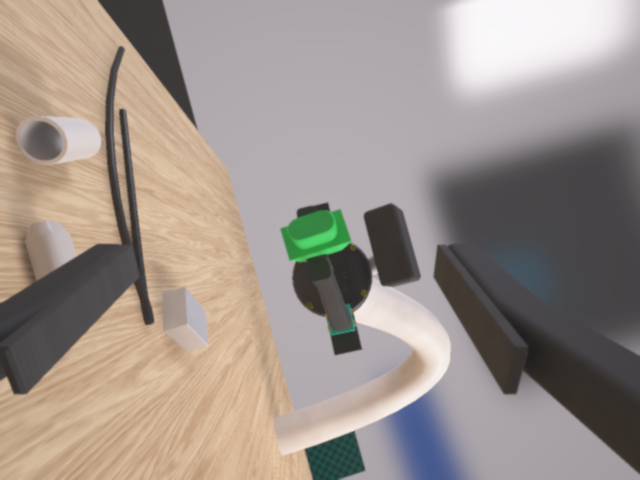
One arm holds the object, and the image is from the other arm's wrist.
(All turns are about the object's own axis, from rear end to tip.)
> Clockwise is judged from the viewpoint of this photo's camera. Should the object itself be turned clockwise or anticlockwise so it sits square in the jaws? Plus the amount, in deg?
clockwise, 5.0°
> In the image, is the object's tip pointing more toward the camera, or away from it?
toward
